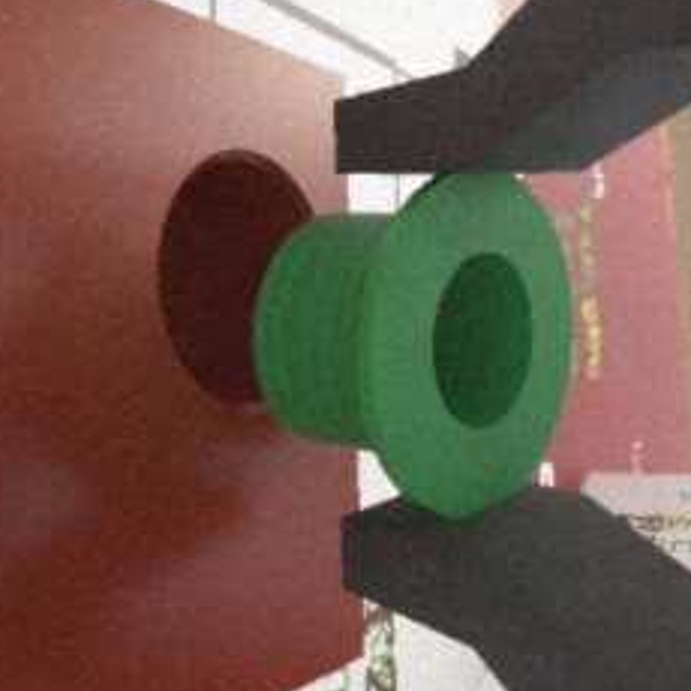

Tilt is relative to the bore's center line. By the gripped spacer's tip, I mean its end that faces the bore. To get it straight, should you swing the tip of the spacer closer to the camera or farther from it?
closer

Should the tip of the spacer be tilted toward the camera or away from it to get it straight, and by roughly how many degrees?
Toward the camera, 9°

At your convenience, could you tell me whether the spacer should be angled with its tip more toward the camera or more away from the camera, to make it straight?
Toward

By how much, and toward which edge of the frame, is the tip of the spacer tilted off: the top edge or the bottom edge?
6° toward the top edge

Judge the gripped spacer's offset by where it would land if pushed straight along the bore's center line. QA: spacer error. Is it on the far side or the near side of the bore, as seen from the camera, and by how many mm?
Far side, 7.3 mm

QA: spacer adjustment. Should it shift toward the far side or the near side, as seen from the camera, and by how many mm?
Near side, 7.3 mm

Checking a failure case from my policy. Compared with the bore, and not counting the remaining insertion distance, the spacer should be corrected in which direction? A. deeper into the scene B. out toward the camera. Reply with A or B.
B

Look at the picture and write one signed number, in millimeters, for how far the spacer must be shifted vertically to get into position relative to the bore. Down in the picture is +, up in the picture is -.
-6.7 mm

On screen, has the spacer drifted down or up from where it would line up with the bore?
Down

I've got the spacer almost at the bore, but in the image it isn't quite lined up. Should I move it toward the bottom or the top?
top
